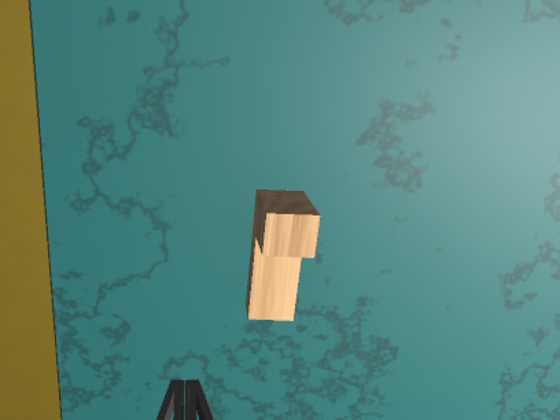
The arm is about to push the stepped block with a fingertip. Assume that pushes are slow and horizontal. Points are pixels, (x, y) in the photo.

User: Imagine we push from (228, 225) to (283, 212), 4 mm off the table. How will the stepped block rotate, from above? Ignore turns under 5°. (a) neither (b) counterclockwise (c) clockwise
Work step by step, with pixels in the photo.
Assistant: In the photo, it goes mostly right.
The center of mass is at (278, 247). Projected to the push's height, it's at (275, 239).
The push's line passes above the center of mass.
Pushing right, above the center of mass, turns it clockwise.
Answer: c
